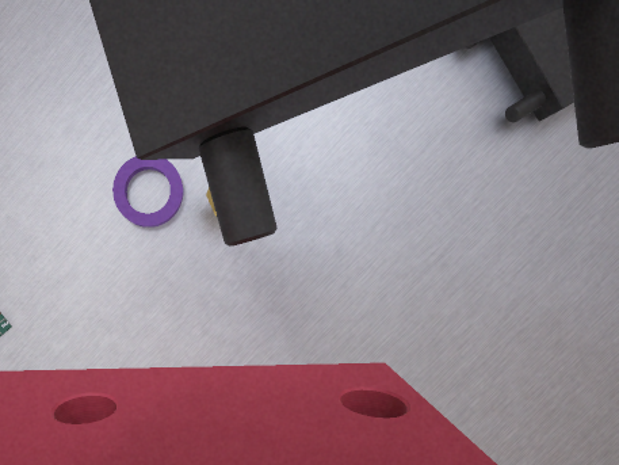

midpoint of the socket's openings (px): (228, 404)
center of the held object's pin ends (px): (403, 198)
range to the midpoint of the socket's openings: 6.7 cm
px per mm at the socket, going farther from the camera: 3.4
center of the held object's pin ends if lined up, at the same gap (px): (229, 202)
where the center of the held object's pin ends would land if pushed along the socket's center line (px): (379, 402)
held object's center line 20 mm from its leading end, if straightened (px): (425, 14)
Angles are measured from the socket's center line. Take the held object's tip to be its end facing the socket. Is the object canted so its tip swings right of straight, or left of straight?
Right
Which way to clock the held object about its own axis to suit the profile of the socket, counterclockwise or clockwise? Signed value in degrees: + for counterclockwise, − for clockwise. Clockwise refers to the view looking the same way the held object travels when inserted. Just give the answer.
+29
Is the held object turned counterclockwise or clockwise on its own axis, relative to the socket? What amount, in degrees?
clockwise, 29°
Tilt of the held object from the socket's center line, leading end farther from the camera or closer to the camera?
closer
